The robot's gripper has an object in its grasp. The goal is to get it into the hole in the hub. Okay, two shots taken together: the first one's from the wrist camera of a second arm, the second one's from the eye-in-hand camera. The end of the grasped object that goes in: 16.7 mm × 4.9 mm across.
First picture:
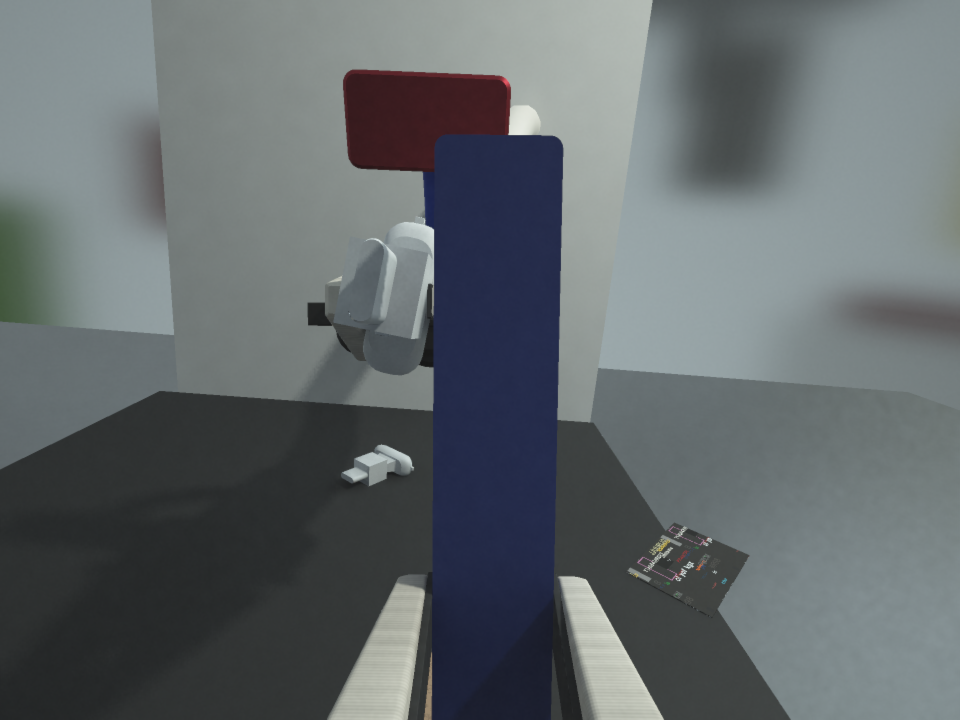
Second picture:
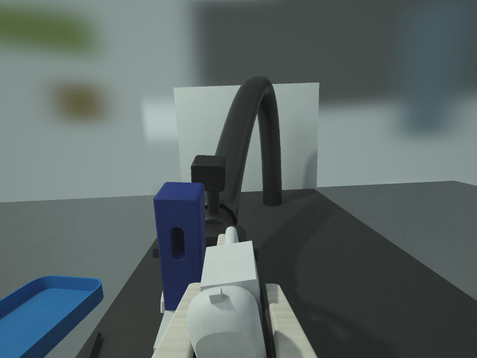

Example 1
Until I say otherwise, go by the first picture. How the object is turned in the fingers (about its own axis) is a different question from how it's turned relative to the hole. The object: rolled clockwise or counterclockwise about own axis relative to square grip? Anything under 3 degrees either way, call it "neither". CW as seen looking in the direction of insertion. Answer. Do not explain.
counterclockwise

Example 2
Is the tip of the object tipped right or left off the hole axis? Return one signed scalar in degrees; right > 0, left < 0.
0.8

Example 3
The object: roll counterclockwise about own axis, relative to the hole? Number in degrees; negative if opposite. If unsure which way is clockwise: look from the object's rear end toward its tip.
11.2

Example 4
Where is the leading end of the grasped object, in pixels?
(366, 280)

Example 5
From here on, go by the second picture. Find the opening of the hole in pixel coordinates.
(177, 244)

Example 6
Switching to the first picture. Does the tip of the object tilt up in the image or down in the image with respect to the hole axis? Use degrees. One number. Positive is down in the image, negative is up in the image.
-0.9

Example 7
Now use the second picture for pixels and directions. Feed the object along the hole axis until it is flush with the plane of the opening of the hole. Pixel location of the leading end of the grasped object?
(233, 240)

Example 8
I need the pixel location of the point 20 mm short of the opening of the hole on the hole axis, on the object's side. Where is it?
(165, 277)

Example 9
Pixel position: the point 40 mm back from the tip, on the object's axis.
(233, 324)

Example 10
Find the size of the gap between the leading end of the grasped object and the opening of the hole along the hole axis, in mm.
0.3 mm

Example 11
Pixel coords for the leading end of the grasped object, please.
(233, 241)

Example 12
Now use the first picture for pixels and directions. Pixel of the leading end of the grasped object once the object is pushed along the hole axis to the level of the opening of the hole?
(365, 280)

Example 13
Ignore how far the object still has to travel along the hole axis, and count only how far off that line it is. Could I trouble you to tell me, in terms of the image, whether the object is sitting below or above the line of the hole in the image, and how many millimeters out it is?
Above, 3.1 mm

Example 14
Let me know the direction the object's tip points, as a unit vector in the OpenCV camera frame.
[0.01, 0.05, -1.00]

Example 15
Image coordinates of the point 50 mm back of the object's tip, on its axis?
(404, 299)

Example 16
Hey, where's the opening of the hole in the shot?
(497, 296)

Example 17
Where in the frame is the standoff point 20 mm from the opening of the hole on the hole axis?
(494, 302)
